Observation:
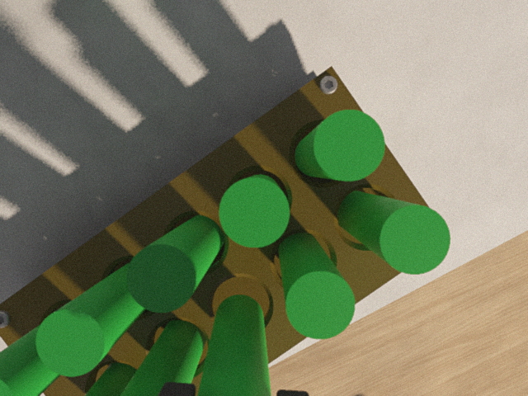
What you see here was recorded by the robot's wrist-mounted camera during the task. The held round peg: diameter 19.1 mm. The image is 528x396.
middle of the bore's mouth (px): (240, 306)
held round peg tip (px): (239, 317)
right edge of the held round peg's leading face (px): (262, 322)
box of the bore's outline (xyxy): [211, 277, 269, 334]
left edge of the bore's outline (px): (212, 300)
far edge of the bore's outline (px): (235, 333)
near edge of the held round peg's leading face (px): (244, 294)
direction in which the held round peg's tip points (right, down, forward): [-0.04, -0.06, 1.00]
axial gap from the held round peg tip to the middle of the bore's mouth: 3.8 mm
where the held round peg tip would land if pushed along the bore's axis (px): (240, 314)
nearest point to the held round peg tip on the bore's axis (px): (239, 309)
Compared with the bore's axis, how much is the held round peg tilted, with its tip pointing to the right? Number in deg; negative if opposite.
-2
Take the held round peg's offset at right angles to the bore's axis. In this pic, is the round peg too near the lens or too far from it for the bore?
Too far
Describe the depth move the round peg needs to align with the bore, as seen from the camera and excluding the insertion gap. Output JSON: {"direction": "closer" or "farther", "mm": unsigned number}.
{"direction": "closer", "mm": 3.5}
